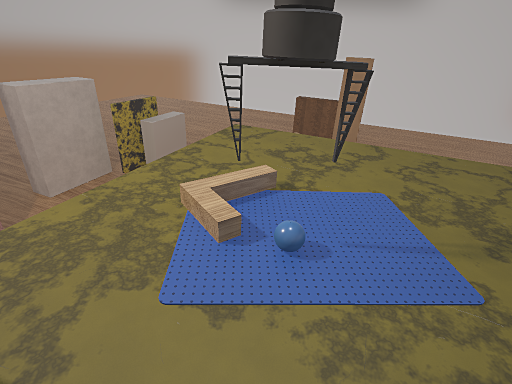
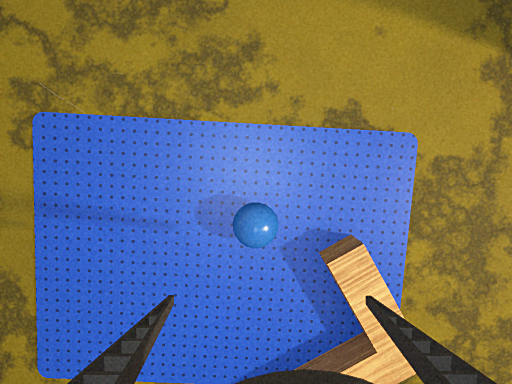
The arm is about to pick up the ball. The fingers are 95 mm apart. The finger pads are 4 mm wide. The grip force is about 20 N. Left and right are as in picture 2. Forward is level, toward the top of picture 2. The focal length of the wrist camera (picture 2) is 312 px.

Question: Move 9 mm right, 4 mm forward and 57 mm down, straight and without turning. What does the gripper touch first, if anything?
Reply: Nothing

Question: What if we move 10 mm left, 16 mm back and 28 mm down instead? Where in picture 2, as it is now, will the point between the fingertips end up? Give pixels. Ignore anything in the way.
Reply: (250, 304)

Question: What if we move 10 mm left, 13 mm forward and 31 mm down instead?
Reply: (250, 255)

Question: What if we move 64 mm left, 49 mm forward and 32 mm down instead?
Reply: (155, 194)

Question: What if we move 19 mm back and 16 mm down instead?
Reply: (268, 319)
